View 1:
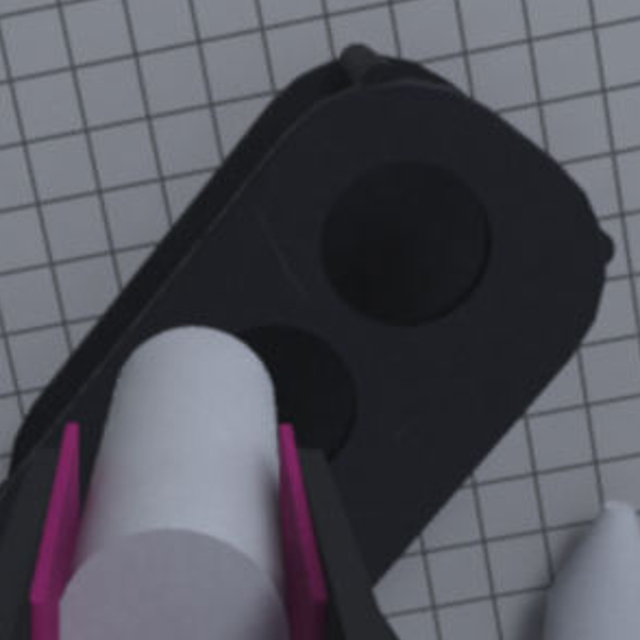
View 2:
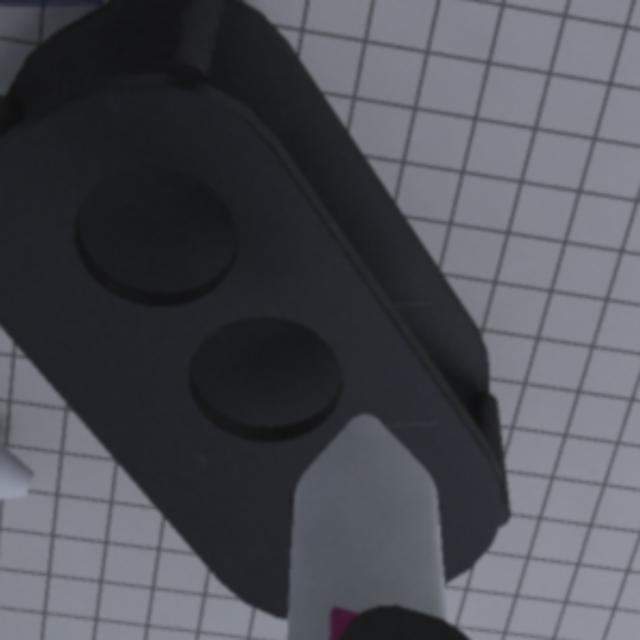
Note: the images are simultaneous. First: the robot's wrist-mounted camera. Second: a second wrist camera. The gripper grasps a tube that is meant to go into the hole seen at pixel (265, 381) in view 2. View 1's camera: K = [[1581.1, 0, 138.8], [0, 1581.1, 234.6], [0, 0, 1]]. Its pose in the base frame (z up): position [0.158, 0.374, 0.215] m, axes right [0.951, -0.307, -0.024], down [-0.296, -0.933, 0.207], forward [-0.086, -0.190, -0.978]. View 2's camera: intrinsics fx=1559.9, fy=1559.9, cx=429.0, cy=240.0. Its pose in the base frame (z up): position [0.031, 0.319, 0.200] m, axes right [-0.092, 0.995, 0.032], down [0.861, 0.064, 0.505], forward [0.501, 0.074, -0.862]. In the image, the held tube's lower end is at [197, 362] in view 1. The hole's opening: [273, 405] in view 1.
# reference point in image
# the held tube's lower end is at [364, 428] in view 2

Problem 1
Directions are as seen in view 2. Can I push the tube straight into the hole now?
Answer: Not yet. Tilt the tube's rear end 2° to the far side, pivoting on its tip. Shift the tube 12.6 mm left and 5.7 mm to the far side. Then slide it straight in.
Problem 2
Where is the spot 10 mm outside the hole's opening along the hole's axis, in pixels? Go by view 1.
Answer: [279, 432]
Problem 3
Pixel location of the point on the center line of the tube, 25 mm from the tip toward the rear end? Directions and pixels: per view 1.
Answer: [190, 439]
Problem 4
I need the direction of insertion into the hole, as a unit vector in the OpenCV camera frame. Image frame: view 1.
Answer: [0.02, -0.21, 0.98]
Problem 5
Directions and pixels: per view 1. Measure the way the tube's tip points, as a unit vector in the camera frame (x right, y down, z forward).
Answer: [0.06, -0.21, 0.98]
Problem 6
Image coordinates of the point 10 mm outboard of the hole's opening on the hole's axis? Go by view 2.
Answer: [261, 427]
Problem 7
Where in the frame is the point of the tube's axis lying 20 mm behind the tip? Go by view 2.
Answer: [366, 535]
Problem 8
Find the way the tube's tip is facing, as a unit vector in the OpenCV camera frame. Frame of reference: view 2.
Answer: [-0.05, -0.47, 0.88]
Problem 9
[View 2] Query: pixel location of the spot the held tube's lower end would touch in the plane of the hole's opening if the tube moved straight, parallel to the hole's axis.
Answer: [365, 349]
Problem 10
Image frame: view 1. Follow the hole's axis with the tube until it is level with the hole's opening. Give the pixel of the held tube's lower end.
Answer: [196, 322]
